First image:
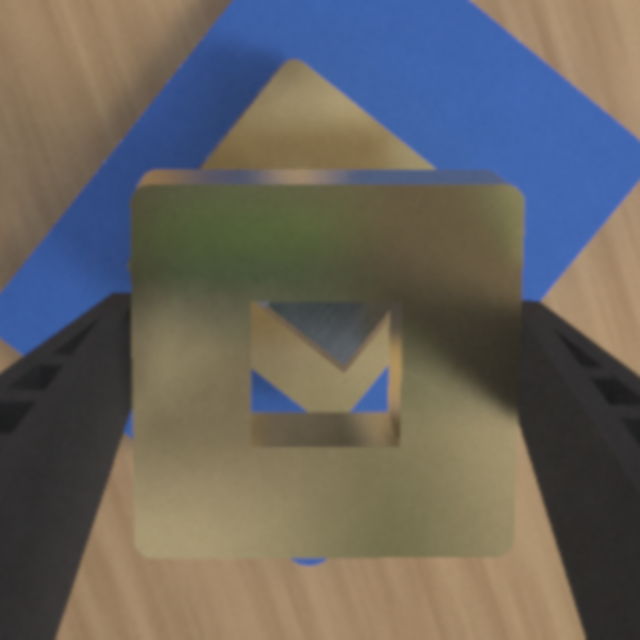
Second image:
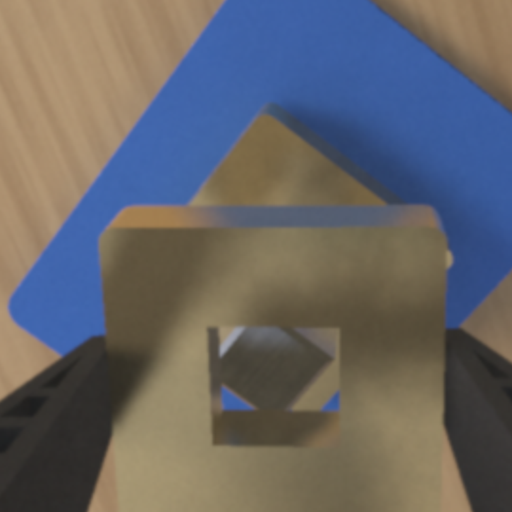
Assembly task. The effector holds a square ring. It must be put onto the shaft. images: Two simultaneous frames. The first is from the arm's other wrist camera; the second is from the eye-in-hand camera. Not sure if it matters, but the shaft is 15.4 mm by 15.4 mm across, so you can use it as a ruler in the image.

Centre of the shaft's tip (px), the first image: (337, 297)
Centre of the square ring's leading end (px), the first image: (319, 345)
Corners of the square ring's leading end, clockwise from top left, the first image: (138, 169), (503, 169), (492, 514), (143, 515)
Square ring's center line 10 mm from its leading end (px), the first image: (325, 371)
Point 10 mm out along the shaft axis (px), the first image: (345, 315)
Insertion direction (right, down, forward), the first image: [-0.03, -0.08, 1.00]
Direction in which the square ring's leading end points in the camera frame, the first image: [-0.01, -0.13, 0.99]
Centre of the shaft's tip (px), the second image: (266, 367)
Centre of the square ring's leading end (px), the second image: (280, 355)
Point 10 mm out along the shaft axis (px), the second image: (259, 399)
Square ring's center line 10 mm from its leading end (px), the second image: (275, 384)
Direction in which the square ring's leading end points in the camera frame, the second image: [0.07, -0.27, 0.96]
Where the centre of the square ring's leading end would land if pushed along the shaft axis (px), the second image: (283, 338)
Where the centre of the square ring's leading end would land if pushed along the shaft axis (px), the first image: (316, 334)
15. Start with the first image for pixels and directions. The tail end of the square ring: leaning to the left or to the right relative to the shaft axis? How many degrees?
1.1° left
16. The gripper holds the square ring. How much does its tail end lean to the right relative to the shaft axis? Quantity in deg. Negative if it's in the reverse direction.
-1.1
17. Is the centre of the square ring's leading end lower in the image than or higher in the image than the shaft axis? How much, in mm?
5.1 mm lower
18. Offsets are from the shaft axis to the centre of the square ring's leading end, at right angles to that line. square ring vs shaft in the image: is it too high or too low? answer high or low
low
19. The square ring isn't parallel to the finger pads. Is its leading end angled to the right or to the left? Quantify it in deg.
4.2° left
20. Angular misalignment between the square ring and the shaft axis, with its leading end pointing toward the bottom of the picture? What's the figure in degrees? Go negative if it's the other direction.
-2.8
